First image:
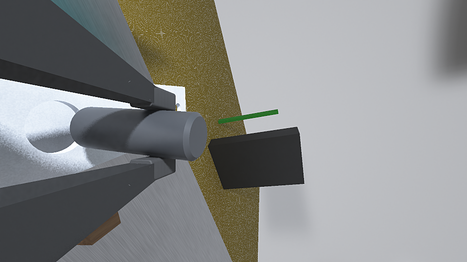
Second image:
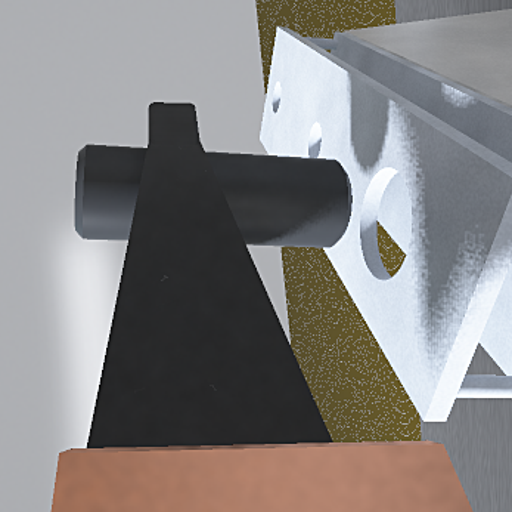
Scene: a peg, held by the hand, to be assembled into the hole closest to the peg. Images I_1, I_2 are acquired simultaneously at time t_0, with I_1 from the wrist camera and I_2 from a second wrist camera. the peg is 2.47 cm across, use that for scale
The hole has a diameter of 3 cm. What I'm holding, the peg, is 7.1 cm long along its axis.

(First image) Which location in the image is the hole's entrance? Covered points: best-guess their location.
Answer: [59, 127]
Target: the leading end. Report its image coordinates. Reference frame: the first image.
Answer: [90, 127]
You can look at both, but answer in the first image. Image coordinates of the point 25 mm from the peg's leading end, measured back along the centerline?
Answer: [124, 130]
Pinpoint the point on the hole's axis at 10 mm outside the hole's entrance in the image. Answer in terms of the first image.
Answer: [73, 128]
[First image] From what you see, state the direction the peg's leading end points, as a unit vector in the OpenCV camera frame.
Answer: [-0.96, -0.08, 0.26]
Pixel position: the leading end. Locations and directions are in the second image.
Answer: [335, 203]
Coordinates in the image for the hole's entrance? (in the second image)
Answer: [383, 223]
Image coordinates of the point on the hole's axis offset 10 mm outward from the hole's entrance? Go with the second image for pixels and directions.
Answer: [347, 222]
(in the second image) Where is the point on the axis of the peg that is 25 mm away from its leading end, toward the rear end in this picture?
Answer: [248, 199]
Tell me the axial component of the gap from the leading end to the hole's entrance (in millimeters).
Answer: 11
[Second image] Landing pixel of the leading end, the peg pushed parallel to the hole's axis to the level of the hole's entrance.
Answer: [372, 205]
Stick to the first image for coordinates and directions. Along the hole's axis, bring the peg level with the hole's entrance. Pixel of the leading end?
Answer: [76, 126]
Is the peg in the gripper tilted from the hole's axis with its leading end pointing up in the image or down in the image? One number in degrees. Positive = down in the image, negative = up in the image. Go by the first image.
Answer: -1
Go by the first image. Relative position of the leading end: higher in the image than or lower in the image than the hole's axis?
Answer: Higher
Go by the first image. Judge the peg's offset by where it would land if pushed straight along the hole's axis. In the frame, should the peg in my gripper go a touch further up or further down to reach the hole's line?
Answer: down
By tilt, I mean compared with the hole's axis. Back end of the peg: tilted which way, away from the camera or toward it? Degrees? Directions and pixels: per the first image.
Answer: Toward the camera, 2°
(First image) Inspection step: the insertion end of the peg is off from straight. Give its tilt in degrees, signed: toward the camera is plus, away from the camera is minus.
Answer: -2°
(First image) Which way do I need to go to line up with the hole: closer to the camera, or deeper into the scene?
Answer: Closer to the camera.
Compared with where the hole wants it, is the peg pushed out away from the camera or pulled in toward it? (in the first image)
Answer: Pushed out
